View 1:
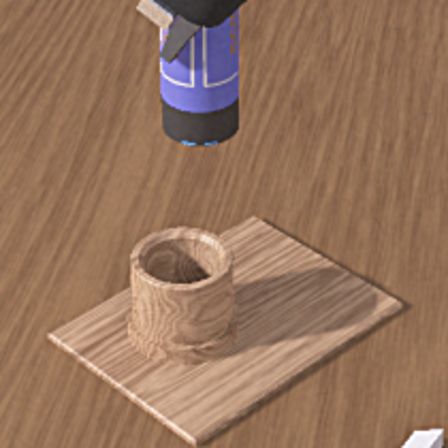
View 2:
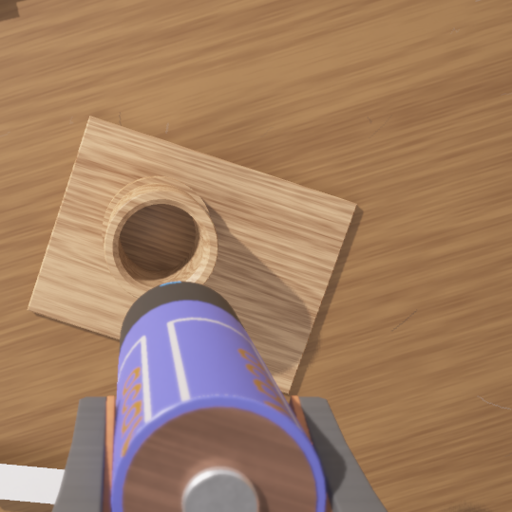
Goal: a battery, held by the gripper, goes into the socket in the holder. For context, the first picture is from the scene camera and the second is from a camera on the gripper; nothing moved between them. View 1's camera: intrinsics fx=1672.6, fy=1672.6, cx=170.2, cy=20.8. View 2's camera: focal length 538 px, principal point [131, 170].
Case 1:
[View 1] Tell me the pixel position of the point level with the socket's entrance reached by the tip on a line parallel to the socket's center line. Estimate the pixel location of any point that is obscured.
[202, 261]
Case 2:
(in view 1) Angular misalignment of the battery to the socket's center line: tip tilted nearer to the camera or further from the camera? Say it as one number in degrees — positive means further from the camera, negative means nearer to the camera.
0
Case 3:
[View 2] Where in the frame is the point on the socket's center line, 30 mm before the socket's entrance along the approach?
[167, 272]
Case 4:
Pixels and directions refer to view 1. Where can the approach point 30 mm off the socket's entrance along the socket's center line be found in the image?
[180, 186]
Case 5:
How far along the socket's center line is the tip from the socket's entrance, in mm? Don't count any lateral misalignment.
56.5 mm
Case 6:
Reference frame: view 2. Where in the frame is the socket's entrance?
[161, 247]
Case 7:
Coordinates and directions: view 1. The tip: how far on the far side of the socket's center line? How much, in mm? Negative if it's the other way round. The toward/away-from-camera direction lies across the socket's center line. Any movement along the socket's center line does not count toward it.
-2.9
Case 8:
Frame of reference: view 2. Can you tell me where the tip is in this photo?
[180, 340]
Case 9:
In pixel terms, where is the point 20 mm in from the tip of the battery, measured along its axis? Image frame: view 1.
[200, 74]
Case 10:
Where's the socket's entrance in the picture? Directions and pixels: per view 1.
[181, 256]
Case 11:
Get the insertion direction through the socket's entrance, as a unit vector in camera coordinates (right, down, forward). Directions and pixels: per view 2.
[0.00, -0.07, 1.00]
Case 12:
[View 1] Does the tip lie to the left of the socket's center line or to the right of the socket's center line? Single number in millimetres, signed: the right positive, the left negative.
7.3
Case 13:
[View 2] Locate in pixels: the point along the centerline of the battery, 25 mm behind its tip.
[194, 398]
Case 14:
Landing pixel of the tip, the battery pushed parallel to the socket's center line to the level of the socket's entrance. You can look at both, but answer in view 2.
[164, 271]
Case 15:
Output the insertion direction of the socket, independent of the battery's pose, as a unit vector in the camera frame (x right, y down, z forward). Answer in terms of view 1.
[0.02, 0.88, 0.48]
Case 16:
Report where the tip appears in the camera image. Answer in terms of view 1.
[200, 125]
